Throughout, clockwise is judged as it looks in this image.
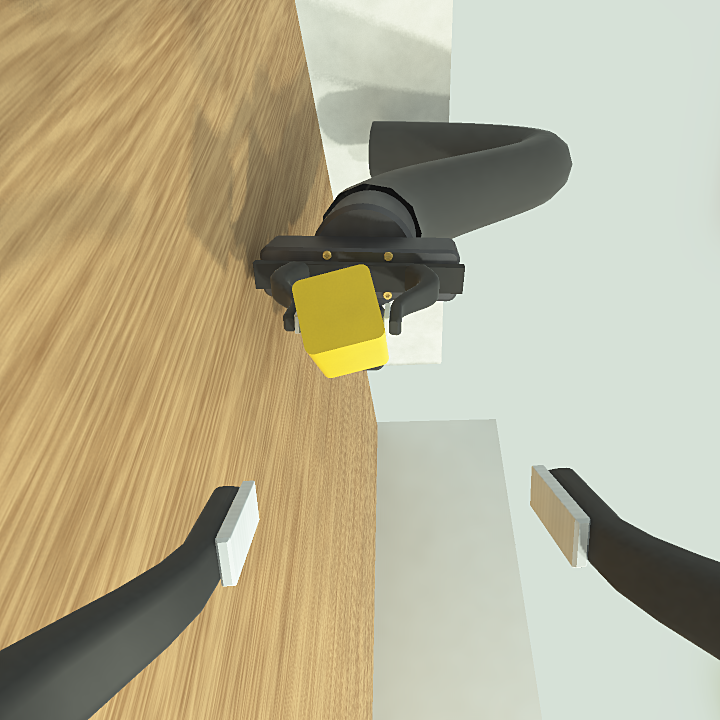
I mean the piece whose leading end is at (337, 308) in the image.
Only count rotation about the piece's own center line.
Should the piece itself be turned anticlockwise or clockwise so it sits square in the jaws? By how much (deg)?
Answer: Clockwise, 17 degrees
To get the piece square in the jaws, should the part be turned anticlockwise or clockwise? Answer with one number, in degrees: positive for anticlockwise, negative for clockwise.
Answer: -17
